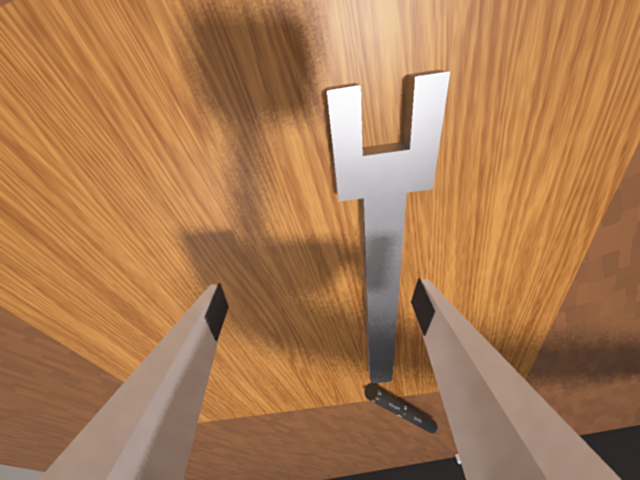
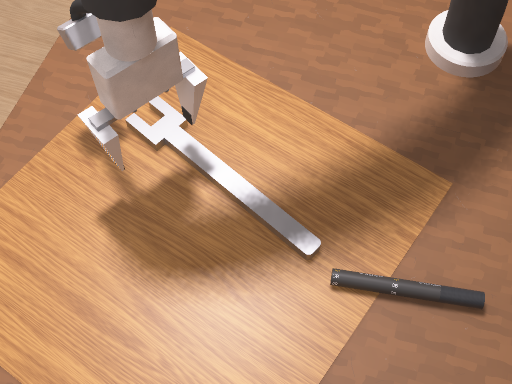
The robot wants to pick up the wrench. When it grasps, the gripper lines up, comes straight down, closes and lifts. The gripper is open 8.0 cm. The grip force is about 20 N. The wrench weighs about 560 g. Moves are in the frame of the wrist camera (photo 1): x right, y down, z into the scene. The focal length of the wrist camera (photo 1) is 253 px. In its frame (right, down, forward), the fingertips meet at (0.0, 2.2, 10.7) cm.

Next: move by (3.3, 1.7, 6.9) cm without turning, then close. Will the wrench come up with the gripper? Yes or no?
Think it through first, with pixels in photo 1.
Open fingertips: (310, 297) and (425, 294)
Their height above the table: 0.7 cm
Way in: clear.
The fingers overlap it by 0.5 cm from their tips.
Width at the pads: 2.1 cm
Once gripped, the pads press on it head-on.
Weight: about 560 g
Center of mass: (381, 279), 1.5 cm horizontally from the middle of where it's gripped
The pads can hold that.
Answer: Yes

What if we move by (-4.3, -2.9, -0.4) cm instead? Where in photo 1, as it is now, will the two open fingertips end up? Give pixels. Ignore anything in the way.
(116, 225) and (312, 220)

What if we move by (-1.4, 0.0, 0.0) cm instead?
(191, 295) and (380, 290)
